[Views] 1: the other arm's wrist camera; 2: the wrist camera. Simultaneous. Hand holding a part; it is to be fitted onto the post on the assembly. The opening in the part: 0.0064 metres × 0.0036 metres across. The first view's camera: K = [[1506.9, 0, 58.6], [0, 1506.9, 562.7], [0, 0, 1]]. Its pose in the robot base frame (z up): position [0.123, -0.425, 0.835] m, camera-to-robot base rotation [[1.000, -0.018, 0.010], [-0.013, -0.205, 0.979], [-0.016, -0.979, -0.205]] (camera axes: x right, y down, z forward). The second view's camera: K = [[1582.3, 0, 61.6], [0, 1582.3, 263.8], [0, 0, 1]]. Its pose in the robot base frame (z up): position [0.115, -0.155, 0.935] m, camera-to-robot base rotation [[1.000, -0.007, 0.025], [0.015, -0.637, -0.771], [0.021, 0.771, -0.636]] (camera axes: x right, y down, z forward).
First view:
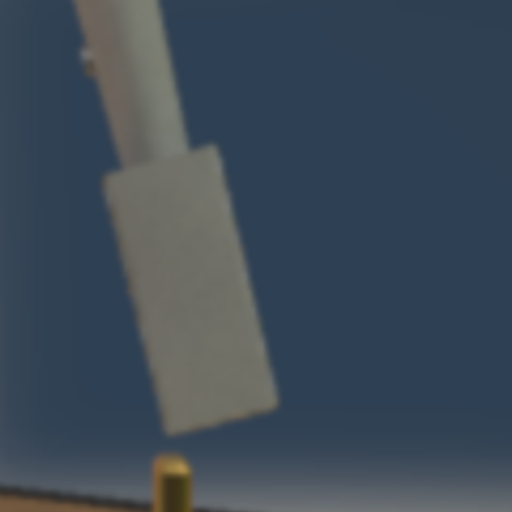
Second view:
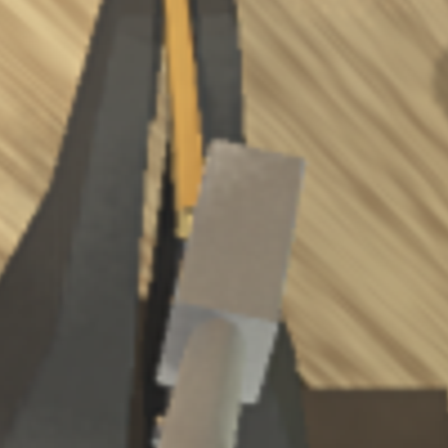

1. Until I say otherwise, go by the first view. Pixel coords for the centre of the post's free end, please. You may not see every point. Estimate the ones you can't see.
[172, 458]
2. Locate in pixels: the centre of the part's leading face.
[219, 416]
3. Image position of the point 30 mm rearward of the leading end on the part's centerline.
[140, 98]
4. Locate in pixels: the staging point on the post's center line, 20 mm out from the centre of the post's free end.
[173, 227]
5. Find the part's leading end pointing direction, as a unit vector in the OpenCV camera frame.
[0.26, 0.95, 0.15]
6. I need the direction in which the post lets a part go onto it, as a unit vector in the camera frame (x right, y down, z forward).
[0.02, 0.96, 0.27]
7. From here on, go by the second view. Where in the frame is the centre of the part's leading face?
[249, 189]
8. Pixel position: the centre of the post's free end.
[192, 227]
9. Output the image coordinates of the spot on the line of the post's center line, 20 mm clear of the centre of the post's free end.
[205, 376]
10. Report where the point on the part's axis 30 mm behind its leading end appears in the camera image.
[205, 402]
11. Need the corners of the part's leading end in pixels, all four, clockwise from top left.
[211, 136], [307, 156], [284, 240], [194, 220]
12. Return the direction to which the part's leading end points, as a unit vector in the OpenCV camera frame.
[0.22, -0.72, 0.66]
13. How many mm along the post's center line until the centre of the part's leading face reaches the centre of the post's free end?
1.9 mm
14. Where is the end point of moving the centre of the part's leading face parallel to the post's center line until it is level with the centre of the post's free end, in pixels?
[247, 176]
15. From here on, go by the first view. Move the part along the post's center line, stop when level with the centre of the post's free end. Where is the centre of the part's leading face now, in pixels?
[219, 437]
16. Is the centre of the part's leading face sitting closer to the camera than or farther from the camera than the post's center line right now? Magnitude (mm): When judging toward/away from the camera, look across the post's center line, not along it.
farther, 9.9 mm
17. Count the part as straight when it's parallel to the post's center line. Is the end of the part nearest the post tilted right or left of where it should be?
right
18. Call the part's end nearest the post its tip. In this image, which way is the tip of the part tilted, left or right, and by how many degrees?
Right, 15 degrees
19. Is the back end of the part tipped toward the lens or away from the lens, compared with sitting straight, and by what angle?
Away from the lens, 5°
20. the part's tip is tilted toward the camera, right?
yes
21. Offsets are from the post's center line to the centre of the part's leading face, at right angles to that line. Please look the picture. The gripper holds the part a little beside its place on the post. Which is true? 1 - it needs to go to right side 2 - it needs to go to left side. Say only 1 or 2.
2
